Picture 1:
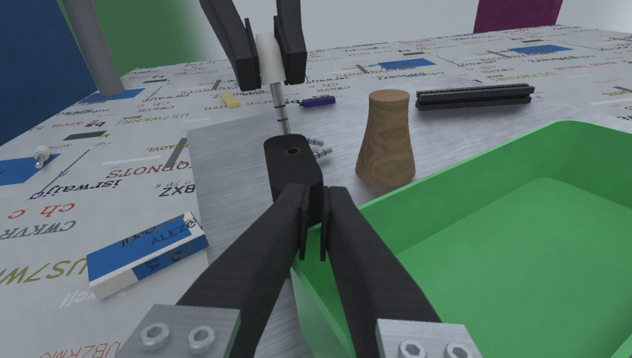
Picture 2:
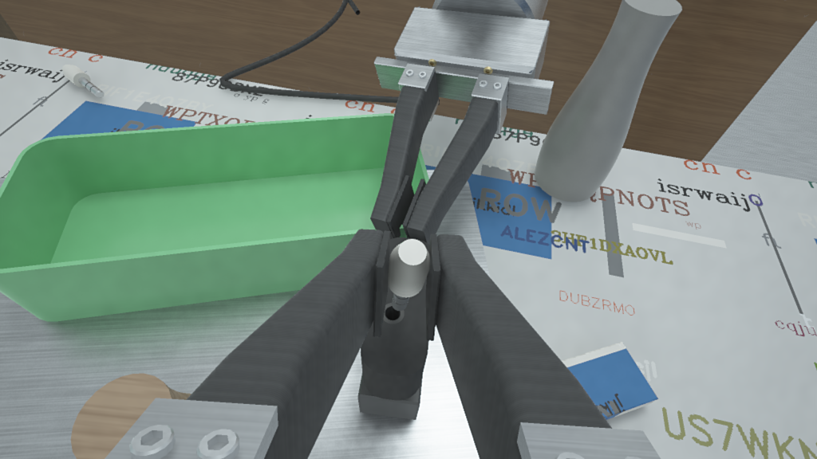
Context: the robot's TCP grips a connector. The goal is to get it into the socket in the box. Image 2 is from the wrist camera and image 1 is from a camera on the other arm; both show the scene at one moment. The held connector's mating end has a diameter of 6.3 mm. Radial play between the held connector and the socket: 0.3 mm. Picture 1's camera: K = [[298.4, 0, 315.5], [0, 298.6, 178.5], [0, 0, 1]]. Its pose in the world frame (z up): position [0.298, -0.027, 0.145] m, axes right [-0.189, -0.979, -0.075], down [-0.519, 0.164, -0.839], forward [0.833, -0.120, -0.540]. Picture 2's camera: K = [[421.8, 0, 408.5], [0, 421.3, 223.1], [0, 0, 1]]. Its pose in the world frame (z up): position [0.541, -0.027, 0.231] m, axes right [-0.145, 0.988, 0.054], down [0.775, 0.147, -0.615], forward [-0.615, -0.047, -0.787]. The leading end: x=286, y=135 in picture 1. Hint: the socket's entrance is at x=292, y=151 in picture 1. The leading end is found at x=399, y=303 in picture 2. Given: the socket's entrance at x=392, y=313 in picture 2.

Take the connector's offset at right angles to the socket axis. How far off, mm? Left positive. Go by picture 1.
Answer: 2.7 mm

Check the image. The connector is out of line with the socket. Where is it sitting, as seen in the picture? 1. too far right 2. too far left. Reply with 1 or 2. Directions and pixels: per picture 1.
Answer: 2

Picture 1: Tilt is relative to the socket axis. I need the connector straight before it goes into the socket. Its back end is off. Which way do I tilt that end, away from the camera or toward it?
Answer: Toward the camera.
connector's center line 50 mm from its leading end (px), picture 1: x=265, y=42
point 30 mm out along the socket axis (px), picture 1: x=286, y=102
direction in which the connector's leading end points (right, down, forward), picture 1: [0.17, 0.91, 0.39]
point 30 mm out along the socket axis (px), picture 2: x=394, y=277
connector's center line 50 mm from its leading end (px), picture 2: x=411, y=257
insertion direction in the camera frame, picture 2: [-0.05, 0.61, 0.79]
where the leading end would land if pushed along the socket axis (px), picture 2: x=398, y=315
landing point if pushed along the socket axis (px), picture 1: x=288, y=151
